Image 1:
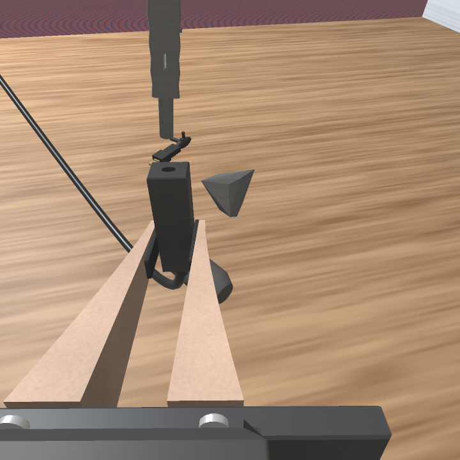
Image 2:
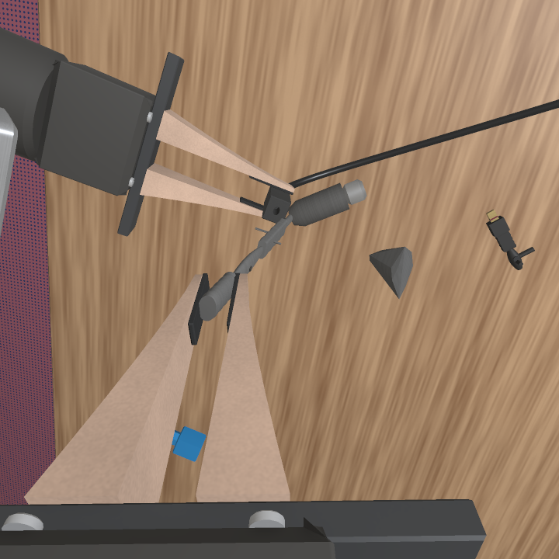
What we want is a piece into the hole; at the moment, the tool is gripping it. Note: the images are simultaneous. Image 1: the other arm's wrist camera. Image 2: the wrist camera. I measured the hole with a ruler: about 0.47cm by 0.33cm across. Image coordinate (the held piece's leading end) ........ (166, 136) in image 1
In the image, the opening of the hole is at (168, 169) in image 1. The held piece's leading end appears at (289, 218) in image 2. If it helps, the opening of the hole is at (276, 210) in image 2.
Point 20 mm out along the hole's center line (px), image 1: (160, 107)
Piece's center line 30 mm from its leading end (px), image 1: (164, 39)
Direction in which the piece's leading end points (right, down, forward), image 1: [-0.13, 0.61, 0.78]
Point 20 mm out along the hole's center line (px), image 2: (276, 220)
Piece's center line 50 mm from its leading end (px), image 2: (258, 252)
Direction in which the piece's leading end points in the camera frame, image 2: [0.26, -0.39, 0.88]
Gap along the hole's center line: 8.4 mm
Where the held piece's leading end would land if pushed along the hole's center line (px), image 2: (289, 214)
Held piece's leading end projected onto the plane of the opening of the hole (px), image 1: (169, 159)
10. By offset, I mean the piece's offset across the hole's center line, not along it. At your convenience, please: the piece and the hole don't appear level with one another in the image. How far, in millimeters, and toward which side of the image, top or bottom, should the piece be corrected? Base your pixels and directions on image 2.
Toward the top, 2.1 mm
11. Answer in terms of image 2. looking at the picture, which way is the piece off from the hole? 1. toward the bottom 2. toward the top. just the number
1
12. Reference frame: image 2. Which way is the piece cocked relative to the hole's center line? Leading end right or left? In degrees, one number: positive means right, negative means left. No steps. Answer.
15
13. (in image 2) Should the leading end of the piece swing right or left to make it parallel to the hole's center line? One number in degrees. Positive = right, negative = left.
-15
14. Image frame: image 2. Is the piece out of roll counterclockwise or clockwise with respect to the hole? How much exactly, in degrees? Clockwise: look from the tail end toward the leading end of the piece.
Counterclockwise, 7 degrees
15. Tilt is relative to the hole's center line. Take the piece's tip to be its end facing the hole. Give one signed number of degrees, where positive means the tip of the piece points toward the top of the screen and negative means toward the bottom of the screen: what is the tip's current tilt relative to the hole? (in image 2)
2
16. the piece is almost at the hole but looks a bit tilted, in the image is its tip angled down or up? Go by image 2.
its tip is angled up.
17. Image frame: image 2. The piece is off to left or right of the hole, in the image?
Right
